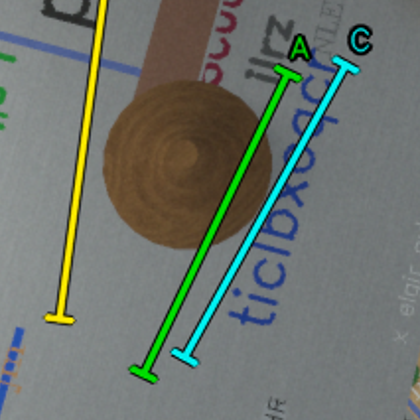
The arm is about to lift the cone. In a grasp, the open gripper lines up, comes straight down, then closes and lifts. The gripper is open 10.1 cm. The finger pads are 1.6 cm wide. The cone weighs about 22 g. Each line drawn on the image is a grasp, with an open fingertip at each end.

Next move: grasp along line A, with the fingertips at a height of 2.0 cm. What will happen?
It slips out as the fingers close.
